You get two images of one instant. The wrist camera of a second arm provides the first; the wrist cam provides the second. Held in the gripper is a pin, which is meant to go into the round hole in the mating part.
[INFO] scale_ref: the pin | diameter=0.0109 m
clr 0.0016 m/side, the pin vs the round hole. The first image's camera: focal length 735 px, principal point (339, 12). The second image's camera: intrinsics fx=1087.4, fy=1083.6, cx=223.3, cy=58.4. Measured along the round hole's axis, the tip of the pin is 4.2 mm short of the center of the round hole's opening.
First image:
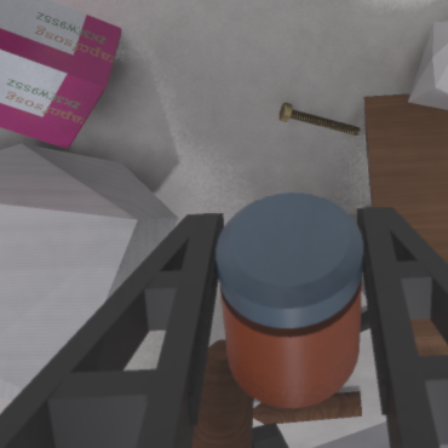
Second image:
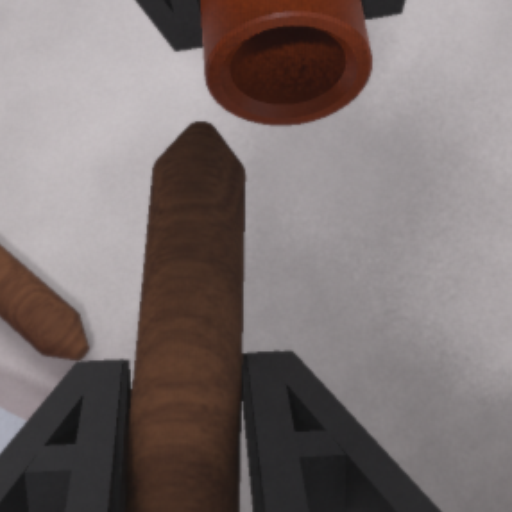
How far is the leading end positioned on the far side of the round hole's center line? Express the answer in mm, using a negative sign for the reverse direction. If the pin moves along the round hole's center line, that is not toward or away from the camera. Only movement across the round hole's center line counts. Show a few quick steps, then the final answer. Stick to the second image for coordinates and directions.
The second image: leading end at (201, 130), round hole at (289, 74)
The first image: leading end at (222, 349), round hole at (293, 345)
Let g be the gap along the axis, d the offset away from the second image's camera, and s the offset to the right in the second image
s ≈ -11.1 mm
In the second image it looks 5.4 mm out along the axis: 0.74 g + 0.67 d + 0.04 s = 5.4
In the first image it looks -0.2 mm out along the axis: 0.57 g - 0.82 d - 0.07 s = -0.2
Solving: g = 4.2 mm, d = 4.1 mm
So: 4.1
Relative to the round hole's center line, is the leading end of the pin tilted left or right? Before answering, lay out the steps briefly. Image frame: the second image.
Leading end at (201, 130)
30 mm back along its center line: (188, 359)
If it were straight, that would be at (212, 358)
The difference has a component of 24.0 px left
At about 9.89 px/mm, that's 24.0 / 9.89 = 2.4 mm
Its tail end leans asin(2.4 / 30) = 5° that way, so its leading end points right
So: Right
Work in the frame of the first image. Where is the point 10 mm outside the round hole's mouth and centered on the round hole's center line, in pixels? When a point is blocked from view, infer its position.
(295, 384)
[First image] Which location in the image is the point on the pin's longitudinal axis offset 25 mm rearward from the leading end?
(221, 439)
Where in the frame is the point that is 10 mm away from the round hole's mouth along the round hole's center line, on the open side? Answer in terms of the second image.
(297, 138)
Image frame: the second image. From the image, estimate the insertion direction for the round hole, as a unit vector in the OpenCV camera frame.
[-0.05, -0.73, 0.69]
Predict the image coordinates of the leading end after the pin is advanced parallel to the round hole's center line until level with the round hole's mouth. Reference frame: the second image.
(199, 104)
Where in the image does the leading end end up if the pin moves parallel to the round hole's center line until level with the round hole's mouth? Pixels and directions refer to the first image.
(220, 332)
